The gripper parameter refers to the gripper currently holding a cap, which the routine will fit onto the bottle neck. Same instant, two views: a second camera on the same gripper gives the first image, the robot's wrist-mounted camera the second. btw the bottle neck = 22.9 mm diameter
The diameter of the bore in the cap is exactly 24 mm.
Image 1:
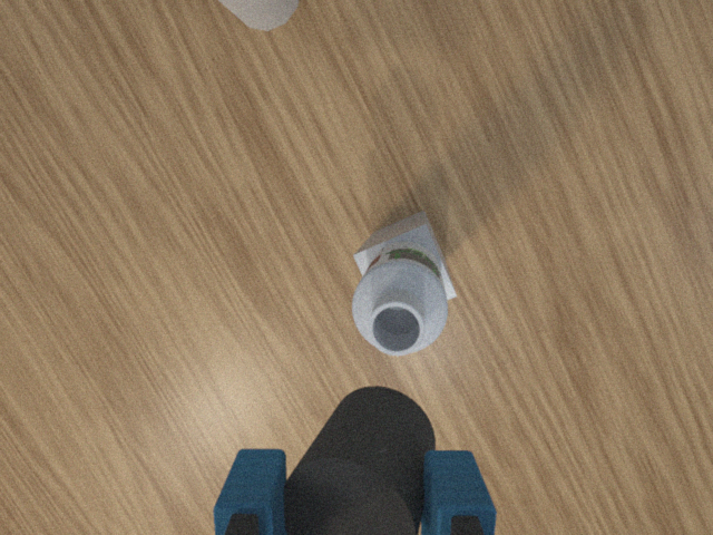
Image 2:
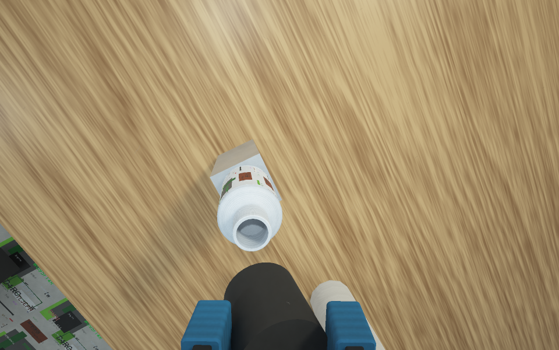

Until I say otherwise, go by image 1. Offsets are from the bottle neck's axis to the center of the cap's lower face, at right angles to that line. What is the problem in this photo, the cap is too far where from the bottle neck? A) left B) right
B
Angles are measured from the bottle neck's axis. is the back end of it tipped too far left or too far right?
left
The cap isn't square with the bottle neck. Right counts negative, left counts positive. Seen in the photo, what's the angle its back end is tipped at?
9°
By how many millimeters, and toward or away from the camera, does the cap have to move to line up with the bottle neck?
4.8 mm toward the camera.
